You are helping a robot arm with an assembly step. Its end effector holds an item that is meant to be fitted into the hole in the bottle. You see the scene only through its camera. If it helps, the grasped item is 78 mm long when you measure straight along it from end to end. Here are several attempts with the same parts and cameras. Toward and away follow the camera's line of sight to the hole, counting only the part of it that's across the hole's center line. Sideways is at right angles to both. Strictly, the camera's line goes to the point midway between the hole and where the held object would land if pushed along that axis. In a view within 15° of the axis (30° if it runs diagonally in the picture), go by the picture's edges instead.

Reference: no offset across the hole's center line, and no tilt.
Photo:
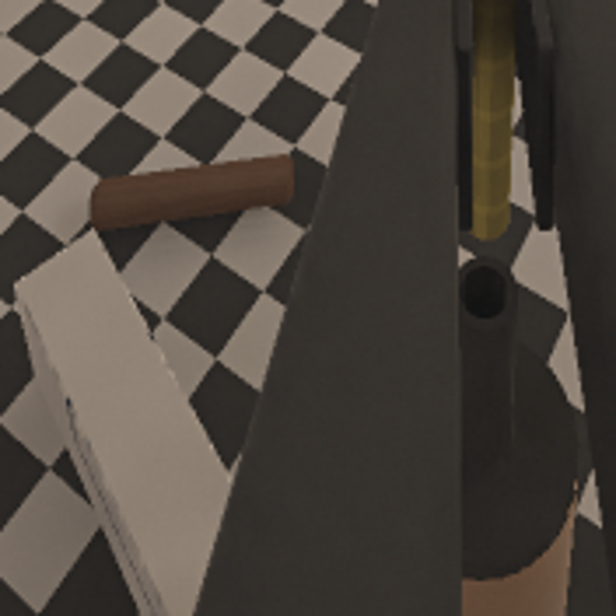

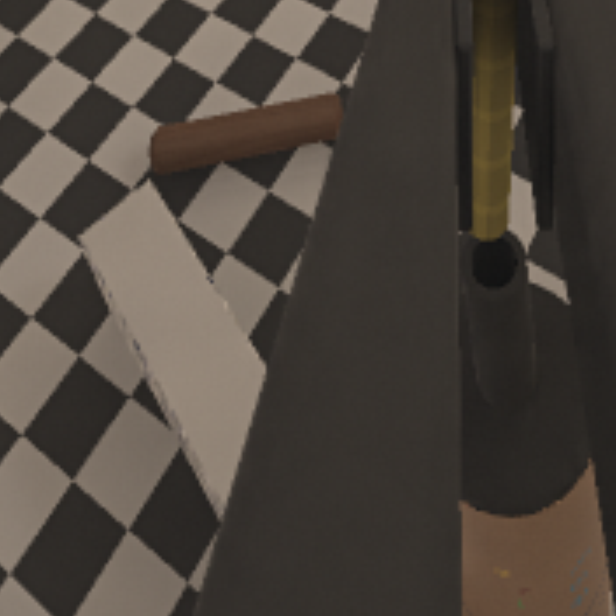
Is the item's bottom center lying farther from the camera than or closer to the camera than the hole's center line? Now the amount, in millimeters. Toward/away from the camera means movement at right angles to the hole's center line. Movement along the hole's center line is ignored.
closer, 2 mm
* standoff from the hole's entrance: 15 mm

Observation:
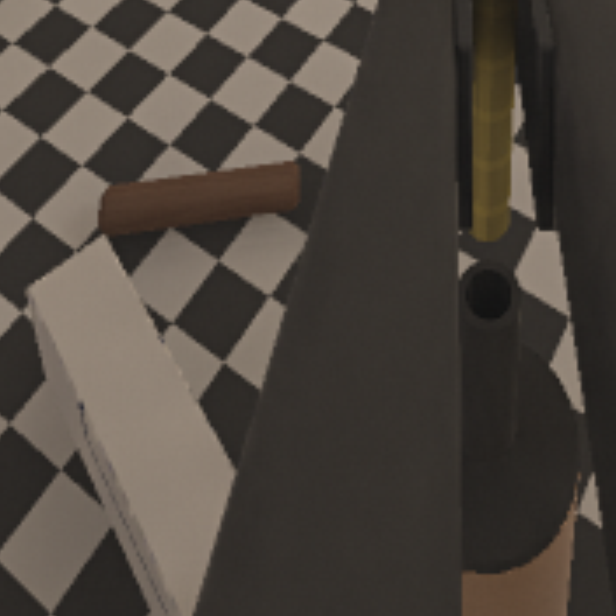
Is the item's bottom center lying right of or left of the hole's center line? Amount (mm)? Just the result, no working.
left, 1 mm
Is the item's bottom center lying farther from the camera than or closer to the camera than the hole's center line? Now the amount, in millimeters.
closer, 3 mm
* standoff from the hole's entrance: 21 mm

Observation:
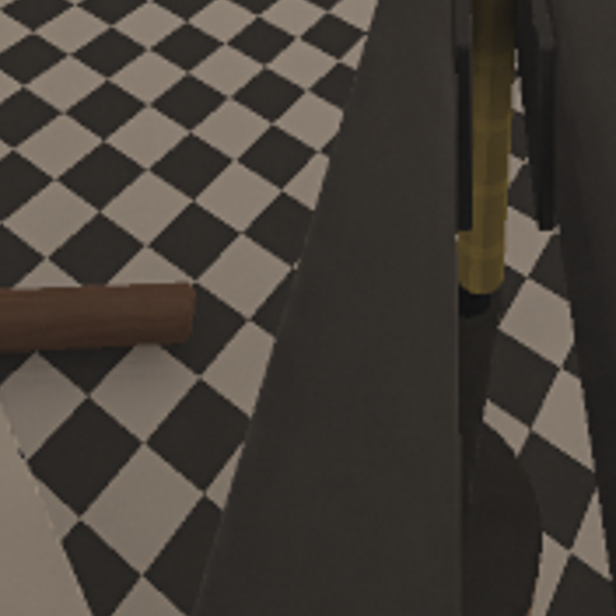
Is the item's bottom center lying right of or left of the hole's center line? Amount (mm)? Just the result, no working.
right, 1 mm
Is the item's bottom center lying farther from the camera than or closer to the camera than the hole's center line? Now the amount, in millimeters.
farther, 1 mm
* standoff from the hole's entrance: 3 mm

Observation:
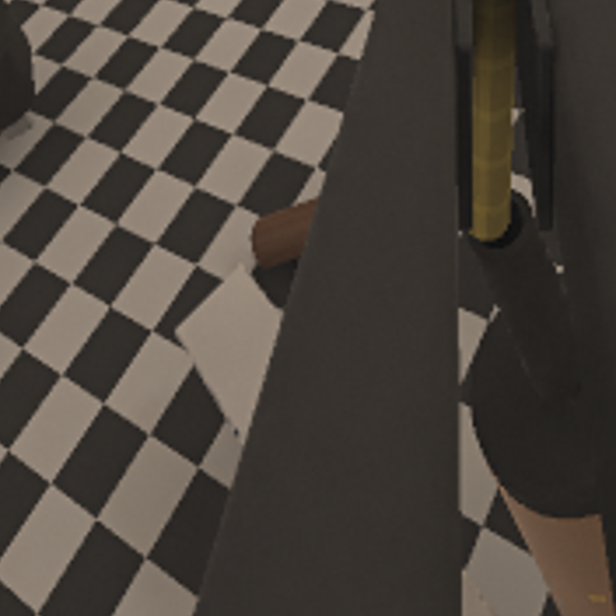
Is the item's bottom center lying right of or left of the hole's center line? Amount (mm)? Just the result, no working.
left, 1 mm
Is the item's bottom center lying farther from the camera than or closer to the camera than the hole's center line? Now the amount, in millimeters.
closer, 1 mm
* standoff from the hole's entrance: 4 mm

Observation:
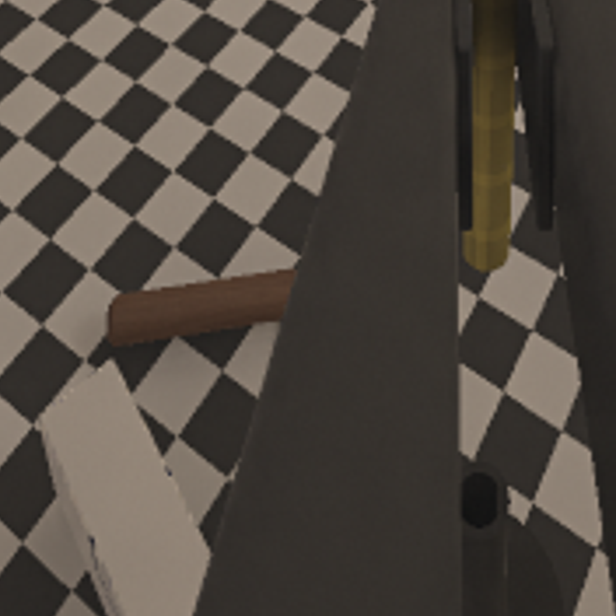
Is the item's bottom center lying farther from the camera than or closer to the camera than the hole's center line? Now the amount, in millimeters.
closer, 1 mm
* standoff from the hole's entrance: 60 mm
